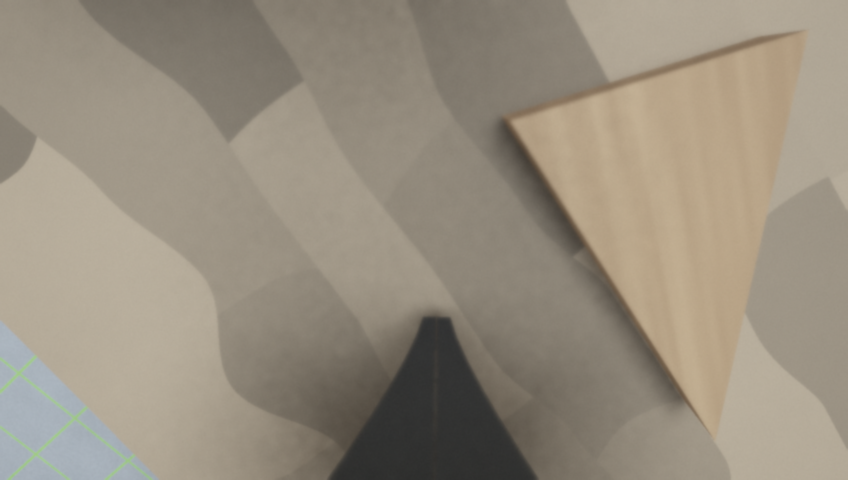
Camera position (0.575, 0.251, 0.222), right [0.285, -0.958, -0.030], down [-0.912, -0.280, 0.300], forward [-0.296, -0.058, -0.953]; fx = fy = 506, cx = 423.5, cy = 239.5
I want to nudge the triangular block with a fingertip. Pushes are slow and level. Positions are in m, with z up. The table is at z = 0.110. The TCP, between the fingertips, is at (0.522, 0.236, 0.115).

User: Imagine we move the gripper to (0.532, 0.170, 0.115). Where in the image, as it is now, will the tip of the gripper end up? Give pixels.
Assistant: (719, 367)

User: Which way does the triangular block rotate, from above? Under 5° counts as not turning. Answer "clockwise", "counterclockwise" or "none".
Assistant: counterclockwise
